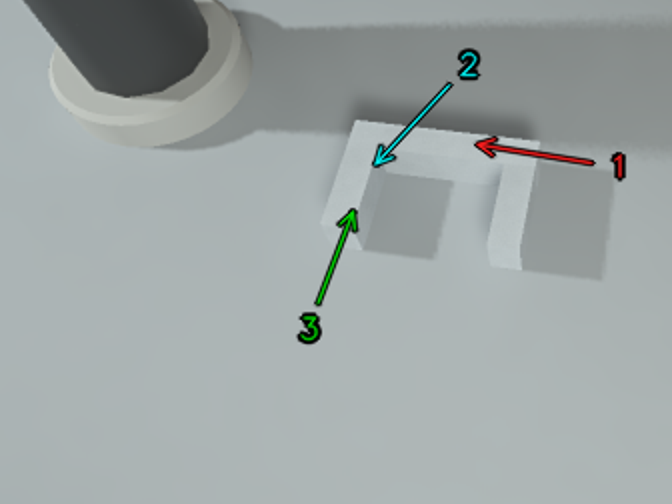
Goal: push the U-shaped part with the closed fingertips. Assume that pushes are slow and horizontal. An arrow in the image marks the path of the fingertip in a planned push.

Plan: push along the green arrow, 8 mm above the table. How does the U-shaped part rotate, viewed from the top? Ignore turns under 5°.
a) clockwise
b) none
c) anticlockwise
a
